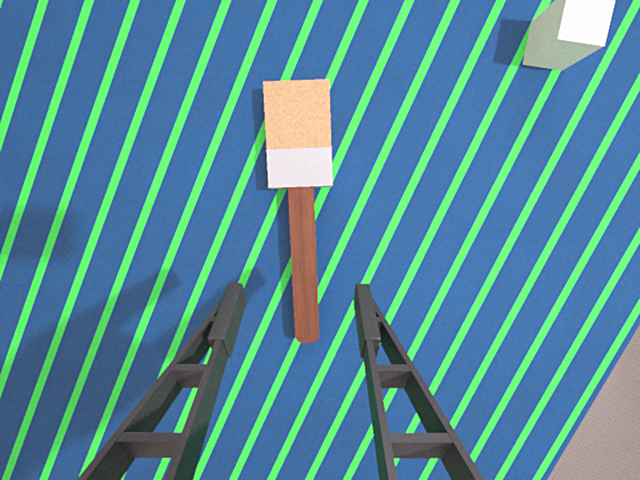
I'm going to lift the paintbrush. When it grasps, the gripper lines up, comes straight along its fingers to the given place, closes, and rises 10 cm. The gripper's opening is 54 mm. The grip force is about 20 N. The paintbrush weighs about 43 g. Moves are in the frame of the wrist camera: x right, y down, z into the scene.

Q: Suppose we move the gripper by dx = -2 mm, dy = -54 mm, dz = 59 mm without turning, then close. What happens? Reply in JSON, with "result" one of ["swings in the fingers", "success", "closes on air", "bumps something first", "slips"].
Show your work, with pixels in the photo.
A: Open fingertips: [264, 201] and [340, 201]
Their height above the table: 11 mm
Way in: clear.
The fingers overlap it by 4 mm from their tips.
Width at the pads: 17 mm
Once gripped, the pads press on it head-on.
Weight: about 43 g
Center of mass: [301, 192]
The pads can hold that.
Answer: {"result": "success"}
